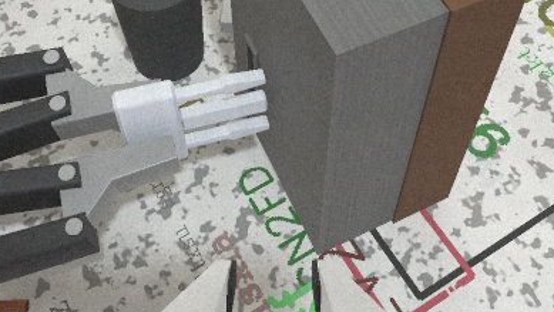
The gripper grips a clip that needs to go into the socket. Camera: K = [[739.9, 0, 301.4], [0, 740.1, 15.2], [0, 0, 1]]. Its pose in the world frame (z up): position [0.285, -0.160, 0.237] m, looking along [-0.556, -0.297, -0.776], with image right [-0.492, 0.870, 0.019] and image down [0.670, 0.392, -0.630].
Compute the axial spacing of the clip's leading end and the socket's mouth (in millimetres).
0.6 mm
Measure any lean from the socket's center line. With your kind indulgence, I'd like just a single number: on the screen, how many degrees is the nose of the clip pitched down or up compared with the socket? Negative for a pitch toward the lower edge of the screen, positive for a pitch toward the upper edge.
-8.2°
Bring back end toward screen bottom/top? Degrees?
Toward screen bottom, 8.2°
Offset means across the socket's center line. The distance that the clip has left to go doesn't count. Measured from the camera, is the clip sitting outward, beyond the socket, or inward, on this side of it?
Inward
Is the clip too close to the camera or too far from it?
Too close
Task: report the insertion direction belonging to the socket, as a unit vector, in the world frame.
[-0.82, 0.57, 0.00]
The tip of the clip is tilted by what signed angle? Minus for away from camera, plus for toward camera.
+5.6°
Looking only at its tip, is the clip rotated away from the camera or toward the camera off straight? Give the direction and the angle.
Toward the camera, 5.6°
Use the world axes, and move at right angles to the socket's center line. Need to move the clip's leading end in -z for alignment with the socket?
yes
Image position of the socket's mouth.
(251,74)
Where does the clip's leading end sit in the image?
(265,99)
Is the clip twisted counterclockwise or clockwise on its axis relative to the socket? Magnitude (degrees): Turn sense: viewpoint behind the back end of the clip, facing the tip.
counterclockwise, 6.1°
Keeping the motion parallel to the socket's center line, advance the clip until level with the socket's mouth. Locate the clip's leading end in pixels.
(267,99)
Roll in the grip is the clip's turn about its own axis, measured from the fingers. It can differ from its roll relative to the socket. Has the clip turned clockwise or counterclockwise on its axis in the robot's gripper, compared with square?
counterclockwise
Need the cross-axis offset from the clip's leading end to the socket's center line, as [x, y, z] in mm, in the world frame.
[-7.4, -10.7, -3.9]
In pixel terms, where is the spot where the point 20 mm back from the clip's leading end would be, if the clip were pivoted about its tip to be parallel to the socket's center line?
(203,124)
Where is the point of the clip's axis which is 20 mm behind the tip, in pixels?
(200,115)
